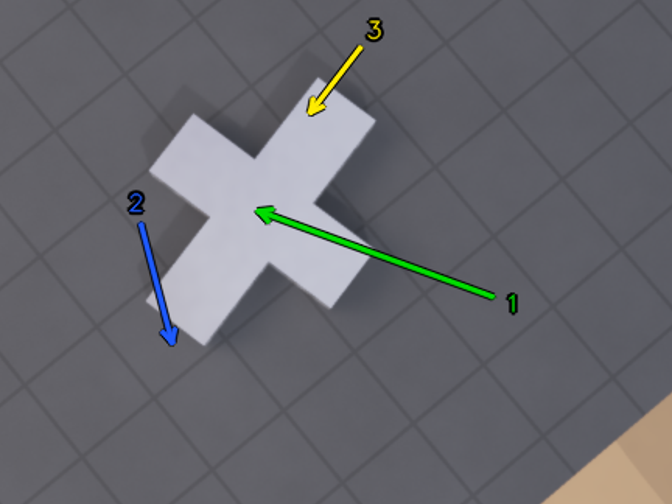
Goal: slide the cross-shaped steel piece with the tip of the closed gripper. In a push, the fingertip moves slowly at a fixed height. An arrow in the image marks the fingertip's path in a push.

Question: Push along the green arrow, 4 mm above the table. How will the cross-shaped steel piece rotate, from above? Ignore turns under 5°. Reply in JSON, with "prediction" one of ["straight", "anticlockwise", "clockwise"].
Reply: {"prediction": "straight"}

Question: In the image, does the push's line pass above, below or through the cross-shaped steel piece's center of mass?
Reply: Through it

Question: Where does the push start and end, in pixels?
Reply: From (492, 296) to (258, 211)
